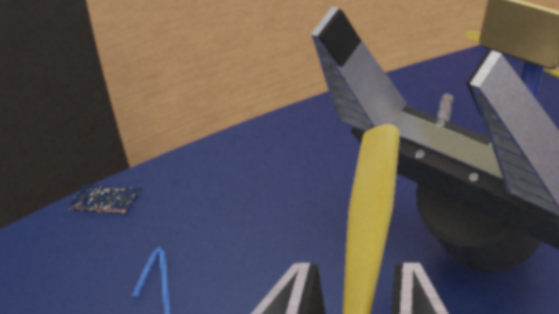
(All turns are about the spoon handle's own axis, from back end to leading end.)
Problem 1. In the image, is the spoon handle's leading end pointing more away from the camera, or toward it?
Away

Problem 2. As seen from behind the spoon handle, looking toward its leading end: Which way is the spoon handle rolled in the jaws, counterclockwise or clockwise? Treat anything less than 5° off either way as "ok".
Counterclockwise

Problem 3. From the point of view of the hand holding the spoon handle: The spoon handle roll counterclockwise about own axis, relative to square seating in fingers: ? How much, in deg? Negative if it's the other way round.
18

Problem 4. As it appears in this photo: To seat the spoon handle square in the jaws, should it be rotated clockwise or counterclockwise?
Clockwise
